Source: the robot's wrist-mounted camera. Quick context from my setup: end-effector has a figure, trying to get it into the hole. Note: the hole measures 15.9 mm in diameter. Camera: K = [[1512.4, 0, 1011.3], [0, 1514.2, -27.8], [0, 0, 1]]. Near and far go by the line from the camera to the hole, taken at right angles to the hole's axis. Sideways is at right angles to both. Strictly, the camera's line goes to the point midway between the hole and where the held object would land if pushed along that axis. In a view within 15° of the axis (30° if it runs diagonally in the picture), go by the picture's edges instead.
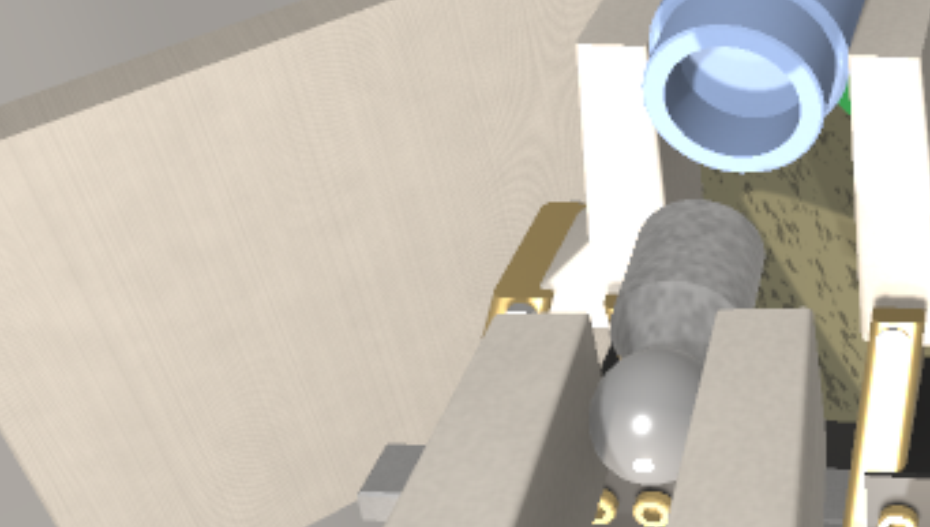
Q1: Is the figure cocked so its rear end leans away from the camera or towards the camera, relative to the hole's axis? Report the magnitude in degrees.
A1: towards, 5 degrees

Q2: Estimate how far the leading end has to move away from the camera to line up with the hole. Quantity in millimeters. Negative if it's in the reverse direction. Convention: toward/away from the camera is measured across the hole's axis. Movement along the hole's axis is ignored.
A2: -2.0

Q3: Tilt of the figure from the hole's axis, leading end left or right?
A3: left

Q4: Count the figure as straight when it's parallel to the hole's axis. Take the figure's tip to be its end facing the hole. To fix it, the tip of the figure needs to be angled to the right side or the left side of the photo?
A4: It needs to be angled to the right side.
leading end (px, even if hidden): (701, 247)
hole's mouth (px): (732, 103)
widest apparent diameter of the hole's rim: 139 px
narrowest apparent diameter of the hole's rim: 106 px
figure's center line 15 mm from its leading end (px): (674, 347)
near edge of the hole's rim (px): (750, 51)
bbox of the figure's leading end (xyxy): [642, 200, 760, 293]
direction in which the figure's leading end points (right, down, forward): [-0.01, -0.48, 0.88]
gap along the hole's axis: 21.3 mm
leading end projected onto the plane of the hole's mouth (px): (745, 121)
